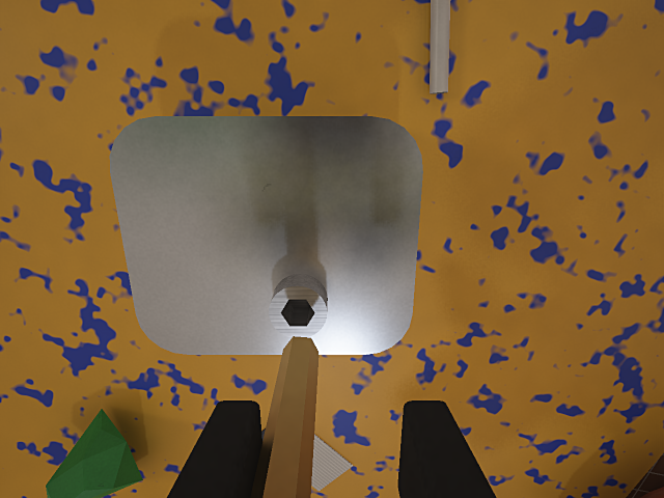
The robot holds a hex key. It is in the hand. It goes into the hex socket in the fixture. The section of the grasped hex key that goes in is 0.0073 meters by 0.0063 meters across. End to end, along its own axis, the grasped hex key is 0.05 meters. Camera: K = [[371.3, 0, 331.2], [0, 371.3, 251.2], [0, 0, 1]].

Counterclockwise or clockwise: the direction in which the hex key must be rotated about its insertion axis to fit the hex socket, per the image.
counterclockwise
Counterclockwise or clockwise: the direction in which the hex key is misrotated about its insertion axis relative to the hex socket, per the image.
clockwise
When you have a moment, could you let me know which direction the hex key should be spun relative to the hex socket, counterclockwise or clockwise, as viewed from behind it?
Counterclockwise
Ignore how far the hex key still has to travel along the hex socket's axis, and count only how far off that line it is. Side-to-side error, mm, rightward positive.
2 mm
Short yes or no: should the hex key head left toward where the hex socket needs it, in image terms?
Yes
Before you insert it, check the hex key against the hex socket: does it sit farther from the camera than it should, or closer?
Farther
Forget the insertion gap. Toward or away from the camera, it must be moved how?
Toward the camera
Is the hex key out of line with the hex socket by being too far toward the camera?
No
